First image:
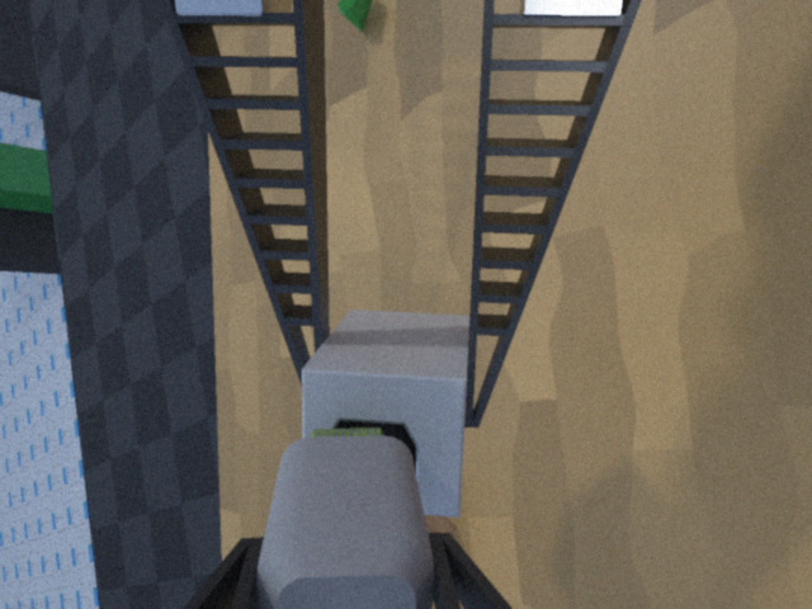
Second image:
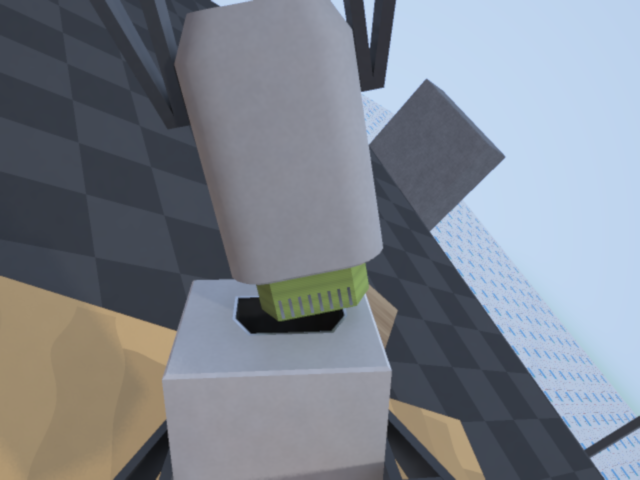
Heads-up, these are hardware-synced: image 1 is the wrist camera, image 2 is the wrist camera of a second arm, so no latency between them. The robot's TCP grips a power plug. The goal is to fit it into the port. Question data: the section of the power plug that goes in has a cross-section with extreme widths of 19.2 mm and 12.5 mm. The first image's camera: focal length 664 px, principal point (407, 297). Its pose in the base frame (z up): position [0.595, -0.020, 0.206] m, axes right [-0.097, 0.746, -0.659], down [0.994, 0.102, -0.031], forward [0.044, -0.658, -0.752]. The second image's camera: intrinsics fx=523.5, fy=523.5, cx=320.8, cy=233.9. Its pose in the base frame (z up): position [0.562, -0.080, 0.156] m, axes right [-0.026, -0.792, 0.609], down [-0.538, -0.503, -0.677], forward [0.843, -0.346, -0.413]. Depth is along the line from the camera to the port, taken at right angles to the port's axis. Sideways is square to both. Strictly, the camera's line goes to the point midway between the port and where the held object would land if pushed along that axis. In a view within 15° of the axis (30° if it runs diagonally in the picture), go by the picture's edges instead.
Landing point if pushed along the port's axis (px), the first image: (350, 448)
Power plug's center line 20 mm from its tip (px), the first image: (347, 506)
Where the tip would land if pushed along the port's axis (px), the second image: (315, 312)
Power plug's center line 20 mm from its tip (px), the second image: (293, 191)
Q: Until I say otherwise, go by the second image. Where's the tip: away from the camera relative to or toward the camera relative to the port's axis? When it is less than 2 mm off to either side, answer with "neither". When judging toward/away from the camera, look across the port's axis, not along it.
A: neither
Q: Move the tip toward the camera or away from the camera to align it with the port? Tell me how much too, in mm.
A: 0.4 mm toward
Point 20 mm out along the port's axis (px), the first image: (353, 497)
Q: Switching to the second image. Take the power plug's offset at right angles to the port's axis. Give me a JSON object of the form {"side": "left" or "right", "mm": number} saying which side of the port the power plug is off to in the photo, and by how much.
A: {"side": "right", "mm": 4.5}
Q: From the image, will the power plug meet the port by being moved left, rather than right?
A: Yes
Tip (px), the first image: (347, 455)
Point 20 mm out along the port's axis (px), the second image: (289, 208)
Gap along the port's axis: 3.3 mm
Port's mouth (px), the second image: (290, 313)
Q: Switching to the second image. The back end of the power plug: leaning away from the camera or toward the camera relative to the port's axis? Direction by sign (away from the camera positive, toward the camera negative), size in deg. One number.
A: -1
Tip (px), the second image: (315, 296)
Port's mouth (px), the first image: (371, 449)
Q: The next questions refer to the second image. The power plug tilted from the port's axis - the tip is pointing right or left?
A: Right
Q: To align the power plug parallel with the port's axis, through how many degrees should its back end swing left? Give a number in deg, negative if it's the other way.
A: -11
